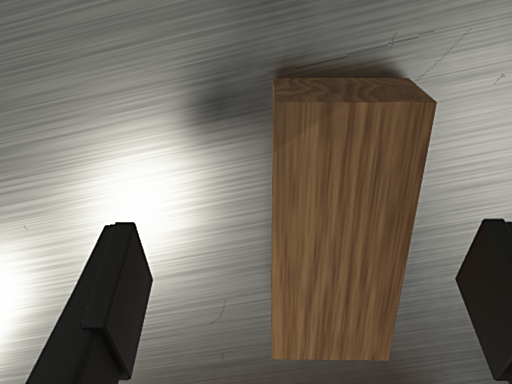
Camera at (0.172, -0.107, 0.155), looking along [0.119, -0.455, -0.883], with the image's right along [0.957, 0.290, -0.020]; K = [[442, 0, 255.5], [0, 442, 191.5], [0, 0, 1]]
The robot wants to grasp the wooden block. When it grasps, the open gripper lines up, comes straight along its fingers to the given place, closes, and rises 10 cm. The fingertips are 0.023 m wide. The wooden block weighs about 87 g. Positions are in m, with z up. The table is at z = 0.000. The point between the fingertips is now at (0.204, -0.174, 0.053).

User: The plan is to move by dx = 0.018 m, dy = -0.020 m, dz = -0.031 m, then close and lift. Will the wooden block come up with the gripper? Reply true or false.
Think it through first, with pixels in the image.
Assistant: Open fingertips: (203, 255) and (448, 253)
Their height above the table: 0.022 m
Way in: clear.
The fingers overlap it by 0.011 m from their tips.
Width at the pads: 0.046 m
Once gripped, the pads press on it head-on.
Weight: about 87 g
Center of mass: (334, 229)
The pads can hold that.
Answer: true
